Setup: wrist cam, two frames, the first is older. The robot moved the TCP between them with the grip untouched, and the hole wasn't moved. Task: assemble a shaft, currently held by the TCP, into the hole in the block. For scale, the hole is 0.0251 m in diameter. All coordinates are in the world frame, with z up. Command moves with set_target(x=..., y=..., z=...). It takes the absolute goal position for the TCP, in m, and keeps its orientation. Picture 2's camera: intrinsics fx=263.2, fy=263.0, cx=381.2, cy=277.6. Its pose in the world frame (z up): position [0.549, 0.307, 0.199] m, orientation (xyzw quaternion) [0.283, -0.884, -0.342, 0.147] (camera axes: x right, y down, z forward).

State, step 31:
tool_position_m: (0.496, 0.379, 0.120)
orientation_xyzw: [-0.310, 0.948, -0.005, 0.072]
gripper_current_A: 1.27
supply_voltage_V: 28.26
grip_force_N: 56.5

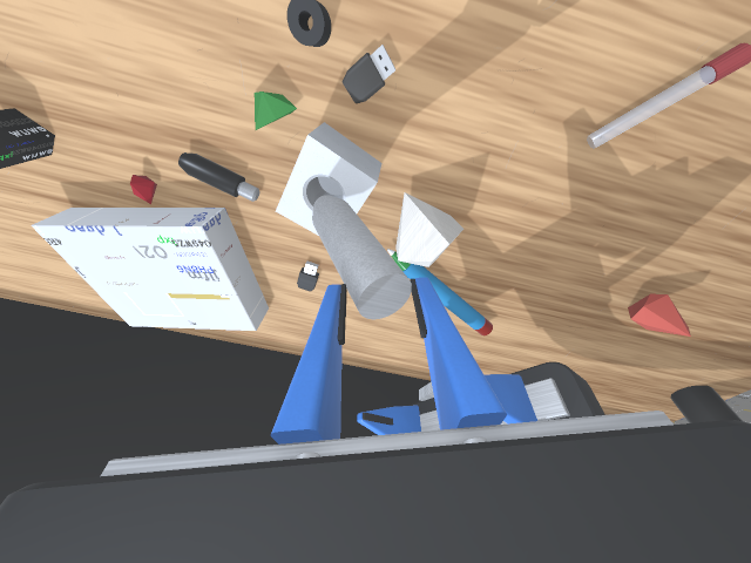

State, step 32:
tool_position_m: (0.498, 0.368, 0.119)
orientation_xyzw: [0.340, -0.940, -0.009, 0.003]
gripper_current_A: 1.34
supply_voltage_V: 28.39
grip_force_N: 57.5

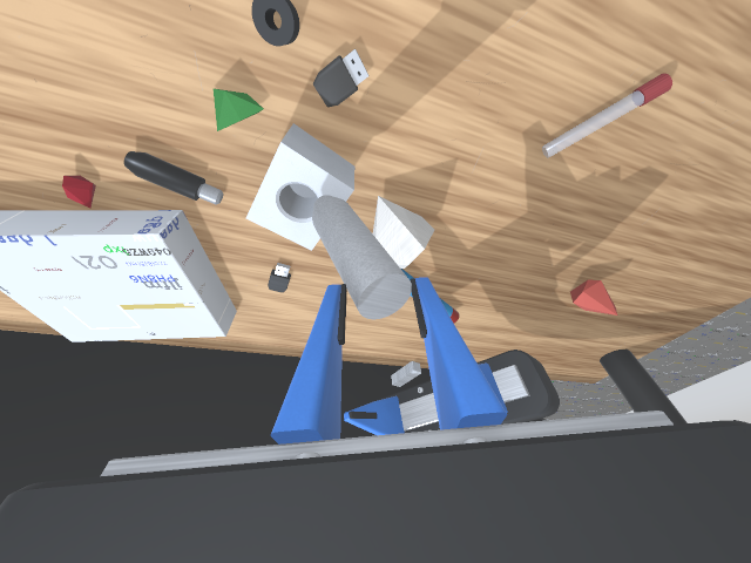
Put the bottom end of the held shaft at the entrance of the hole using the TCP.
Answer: set_target(x=0.512, y=0.379, z=0.112)
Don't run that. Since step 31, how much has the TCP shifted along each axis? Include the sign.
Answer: (0.002, -0.011, -0.001)
